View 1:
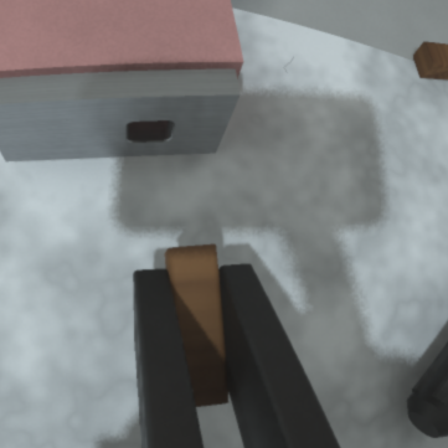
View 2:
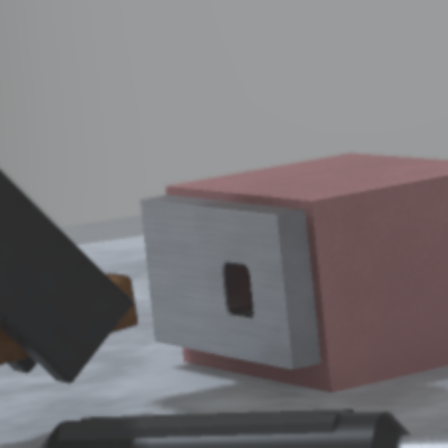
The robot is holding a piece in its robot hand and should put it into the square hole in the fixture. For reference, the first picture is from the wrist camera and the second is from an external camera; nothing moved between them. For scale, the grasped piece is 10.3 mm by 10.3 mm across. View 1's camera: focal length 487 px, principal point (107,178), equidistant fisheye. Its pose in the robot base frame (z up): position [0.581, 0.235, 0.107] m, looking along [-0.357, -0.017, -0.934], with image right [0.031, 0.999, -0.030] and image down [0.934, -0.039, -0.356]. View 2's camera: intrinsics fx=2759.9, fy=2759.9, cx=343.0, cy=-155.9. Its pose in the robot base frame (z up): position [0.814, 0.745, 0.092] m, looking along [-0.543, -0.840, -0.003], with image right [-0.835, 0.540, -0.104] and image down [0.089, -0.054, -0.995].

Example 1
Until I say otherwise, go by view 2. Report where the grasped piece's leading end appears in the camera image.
(122,299)
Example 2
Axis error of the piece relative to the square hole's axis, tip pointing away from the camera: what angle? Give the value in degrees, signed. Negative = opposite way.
1
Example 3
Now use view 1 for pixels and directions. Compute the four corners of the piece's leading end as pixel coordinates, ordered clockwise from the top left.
(168,247), (217,243), (208,251), (163,254)
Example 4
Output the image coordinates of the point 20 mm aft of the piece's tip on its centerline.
(197,341)
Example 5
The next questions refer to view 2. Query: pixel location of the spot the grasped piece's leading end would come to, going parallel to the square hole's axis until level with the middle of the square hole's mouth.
(251,273)
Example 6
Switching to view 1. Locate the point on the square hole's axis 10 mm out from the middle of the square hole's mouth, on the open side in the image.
(152,169)
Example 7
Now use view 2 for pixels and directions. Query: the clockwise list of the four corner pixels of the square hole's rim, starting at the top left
(221,262), (248,266), (254,319), (227,314)
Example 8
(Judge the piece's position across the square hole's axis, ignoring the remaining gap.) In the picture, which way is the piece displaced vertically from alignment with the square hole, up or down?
Up
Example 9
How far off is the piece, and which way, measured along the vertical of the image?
3 mm toward the top
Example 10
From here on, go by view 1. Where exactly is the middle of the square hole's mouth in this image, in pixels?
(149,132)
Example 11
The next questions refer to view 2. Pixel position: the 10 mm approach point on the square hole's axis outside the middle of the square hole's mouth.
(196,299)
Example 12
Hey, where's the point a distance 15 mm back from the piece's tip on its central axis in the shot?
(57,317)
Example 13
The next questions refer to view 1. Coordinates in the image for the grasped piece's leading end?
(189,249)
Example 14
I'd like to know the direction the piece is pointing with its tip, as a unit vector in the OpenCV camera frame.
[-0.06, -0.95, 0.30]
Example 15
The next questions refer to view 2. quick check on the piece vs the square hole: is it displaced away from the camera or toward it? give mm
toward the camera, 7 mm
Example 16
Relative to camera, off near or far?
Near
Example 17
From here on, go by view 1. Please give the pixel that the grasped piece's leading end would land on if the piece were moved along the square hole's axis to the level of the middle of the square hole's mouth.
(178,123)
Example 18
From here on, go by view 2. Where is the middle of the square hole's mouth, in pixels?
(237,290)
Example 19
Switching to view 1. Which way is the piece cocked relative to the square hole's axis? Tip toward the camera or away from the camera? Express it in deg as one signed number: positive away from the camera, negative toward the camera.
-4
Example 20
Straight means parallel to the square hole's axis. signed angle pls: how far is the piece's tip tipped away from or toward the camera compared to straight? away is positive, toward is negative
-4°
